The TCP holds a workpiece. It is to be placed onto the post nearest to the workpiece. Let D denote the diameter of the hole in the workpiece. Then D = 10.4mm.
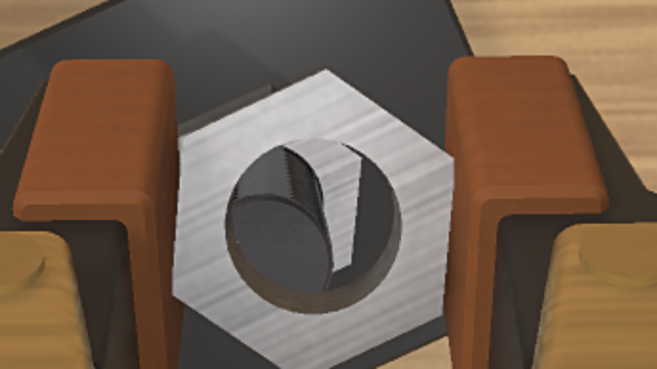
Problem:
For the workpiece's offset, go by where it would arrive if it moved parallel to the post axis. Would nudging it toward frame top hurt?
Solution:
Yes
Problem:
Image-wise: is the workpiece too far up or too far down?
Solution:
Too far up
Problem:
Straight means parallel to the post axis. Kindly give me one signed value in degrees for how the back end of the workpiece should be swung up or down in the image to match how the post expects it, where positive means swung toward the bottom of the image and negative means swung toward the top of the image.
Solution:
+6°
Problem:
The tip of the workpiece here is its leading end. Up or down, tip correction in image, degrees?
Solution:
Up 6°
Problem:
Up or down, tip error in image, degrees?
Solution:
Down 6°
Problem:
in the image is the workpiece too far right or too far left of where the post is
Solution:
too far right
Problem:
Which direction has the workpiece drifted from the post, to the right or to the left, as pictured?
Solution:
It has drifted to the right.
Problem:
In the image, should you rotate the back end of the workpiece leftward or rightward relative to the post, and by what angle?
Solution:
Rightward, 2°
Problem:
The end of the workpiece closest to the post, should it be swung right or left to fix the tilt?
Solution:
It should be swung left.
